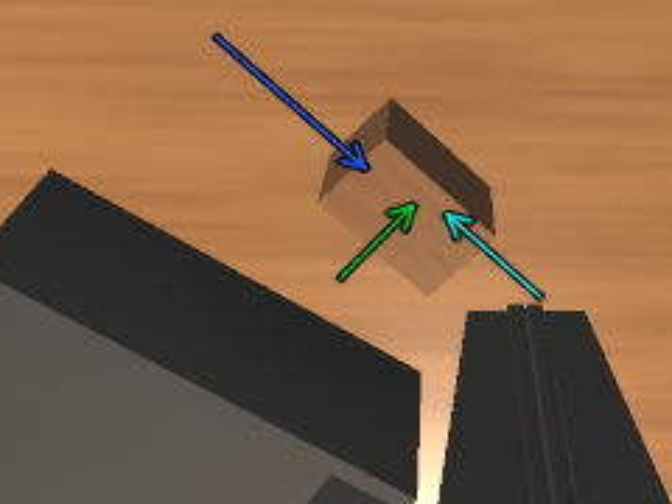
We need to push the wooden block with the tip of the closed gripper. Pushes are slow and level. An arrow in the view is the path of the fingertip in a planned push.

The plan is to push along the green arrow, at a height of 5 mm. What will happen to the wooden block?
It slides, and turns counterclockwise by about 40° (seen from above).
